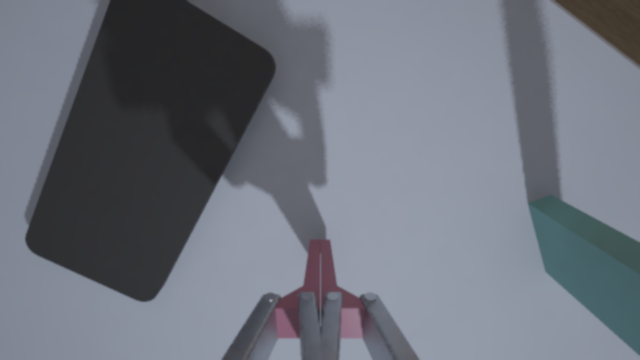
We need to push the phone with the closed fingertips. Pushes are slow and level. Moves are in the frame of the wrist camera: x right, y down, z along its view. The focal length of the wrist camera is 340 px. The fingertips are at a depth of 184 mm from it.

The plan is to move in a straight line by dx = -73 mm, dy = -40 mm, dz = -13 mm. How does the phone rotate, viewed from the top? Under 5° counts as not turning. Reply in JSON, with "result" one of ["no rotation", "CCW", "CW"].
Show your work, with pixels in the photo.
The push goes from [320, 252] to [175, 178].
In the photo, it goes mostly left.
The center of mass is at [144, 159].
The push's line passes through the center of mass.
Pushing left, through the center of mass, slides it with almost no turn.
Answer: {"result": "no rotation"}

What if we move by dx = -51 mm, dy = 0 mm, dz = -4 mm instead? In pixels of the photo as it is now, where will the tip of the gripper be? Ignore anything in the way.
[224, 253]

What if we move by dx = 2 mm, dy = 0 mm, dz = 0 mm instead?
[323, 252]
